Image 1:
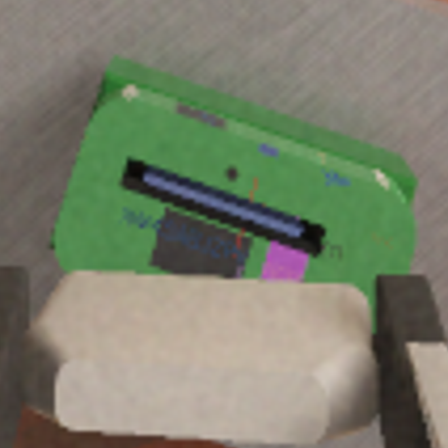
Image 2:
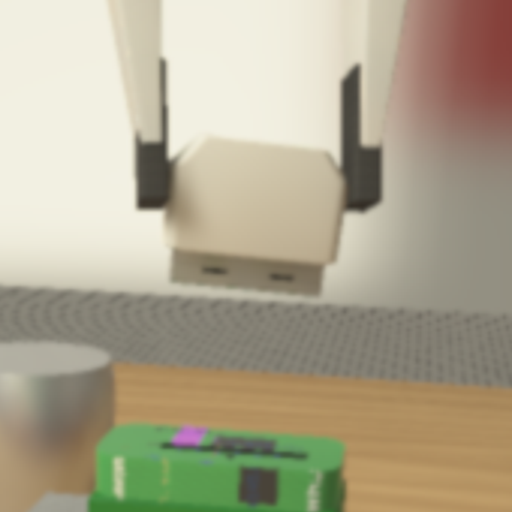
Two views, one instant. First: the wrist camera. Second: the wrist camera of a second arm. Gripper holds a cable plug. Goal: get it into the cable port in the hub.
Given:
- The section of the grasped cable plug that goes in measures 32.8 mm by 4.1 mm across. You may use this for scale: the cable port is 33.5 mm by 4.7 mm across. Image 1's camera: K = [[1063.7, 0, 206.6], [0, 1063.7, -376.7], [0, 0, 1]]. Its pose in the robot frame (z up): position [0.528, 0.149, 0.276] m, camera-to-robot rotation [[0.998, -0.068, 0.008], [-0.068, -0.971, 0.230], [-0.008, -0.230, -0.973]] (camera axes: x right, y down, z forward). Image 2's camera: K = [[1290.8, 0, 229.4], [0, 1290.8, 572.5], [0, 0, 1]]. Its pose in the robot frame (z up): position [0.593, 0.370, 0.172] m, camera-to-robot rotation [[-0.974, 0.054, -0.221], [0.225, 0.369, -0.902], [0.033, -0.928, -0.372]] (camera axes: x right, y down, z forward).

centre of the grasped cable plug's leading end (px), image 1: [215, 294]
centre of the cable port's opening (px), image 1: [222, 206]
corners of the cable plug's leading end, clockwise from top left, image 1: [88, 270], [346, 283], [346, 320], [87, 306]
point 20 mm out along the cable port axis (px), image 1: [223, 249]
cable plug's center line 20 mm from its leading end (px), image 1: [200, 359]
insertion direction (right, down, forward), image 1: [0.01, 0.23, 0.97]
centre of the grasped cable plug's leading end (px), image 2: [244, 288]
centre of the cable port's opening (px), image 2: [234, 450]
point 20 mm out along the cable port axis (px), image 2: [237, 363]
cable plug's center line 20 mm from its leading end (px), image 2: [256, 193]
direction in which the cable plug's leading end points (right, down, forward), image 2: [-0.12, 0.92, 0.38]
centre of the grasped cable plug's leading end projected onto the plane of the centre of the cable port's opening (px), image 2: [238, 450]
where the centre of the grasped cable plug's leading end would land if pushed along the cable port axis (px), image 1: [215, 207]
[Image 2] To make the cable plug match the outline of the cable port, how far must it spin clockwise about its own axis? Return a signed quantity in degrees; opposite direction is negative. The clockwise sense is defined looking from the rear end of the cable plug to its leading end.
+17
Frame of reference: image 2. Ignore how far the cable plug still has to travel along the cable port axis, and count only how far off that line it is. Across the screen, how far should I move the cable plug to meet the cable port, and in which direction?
1.0 mm to the left
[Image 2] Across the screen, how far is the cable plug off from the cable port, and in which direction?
1.0 mm to the right
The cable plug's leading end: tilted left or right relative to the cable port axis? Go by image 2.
left
